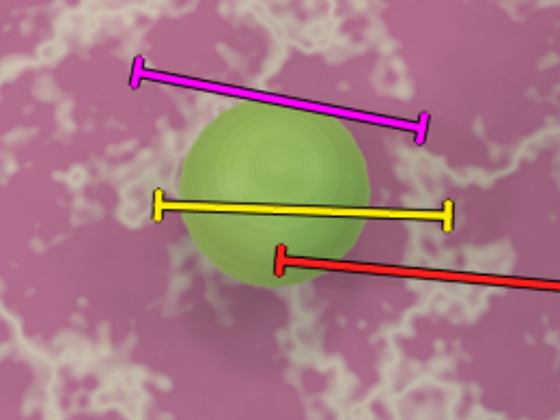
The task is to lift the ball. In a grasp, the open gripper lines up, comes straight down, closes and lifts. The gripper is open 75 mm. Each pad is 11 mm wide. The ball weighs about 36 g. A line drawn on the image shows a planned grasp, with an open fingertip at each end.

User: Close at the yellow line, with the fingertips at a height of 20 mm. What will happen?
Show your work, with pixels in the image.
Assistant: Open fingertips: [158, 205] and [447, 215]
Way in: clear.
The fingers overlap it by 28 mm from their tips.
Width at the pads: 48 mm
Once gripped, the pads press on it head-on.
Weight: about 36 g
Center of mass: [274, 192], 4 mm horizontally from the middle of where it's gripped
The pads can hold that.
Answer: It's held firmly, and lifts cleanly.
